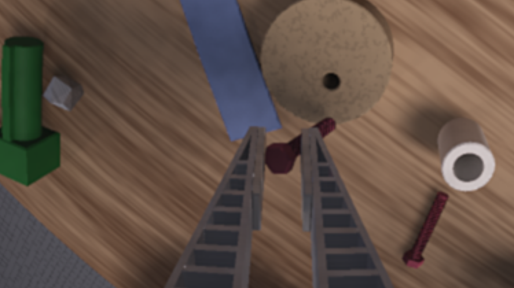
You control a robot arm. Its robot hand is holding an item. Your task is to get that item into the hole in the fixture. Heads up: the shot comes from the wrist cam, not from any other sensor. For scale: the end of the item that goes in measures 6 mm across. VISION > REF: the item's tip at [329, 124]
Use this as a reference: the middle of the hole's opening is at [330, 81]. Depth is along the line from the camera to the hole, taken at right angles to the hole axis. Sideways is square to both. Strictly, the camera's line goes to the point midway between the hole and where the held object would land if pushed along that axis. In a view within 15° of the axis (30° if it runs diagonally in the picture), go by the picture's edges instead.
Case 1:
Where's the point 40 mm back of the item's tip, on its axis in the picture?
[276, 160]

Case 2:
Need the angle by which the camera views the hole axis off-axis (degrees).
16°

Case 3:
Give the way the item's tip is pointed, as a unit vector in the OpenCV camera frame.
[0.46, -0.11, 0.88]

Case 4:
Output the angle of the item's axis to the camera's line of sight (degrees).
30°

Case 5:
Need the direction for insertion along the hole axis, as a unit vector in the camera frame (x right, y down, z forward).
[0.20, -0.13, 0.97]

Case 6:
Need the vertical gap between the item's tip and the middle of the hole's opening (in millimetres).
7.3 mm

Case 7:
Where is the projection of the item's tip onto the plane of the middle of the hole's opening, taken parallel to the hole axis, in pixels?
[332, 118]

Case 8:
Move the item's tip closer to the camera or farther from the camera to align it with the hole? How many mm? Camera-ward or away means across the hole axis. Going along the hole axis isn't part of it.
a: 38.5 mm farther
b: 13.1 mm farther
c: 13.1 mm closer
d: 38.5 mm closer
c

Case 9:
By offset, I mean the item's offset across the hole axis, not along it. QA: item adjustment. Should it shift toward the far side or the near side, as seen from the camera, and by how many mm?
Near side, 13.1 mm

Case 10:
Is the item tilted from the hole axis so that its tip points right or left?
Right

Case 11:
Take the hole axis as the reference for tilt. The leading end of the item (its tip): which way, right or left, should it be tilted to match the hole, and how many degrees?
Left, 14°
